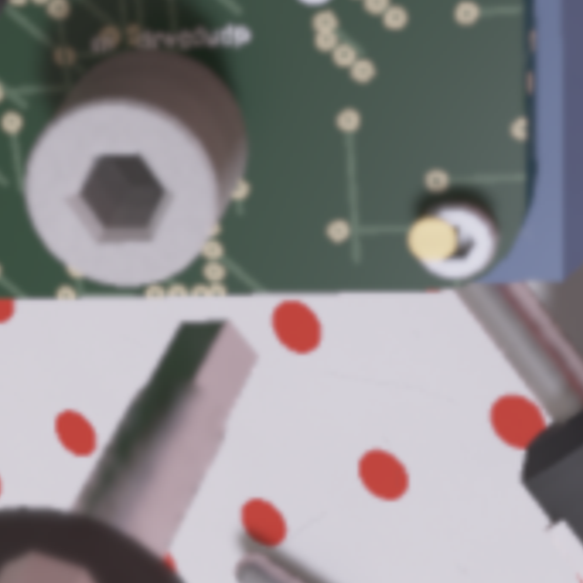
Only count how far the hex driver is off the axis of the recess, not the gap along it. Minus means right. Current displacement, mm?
-13.1 mm
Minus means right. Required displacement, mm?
13.1 mm
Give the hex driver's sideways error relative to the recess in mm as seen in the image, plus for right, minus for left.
+13.1 mm
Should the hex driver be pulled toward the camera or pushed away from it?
pushed
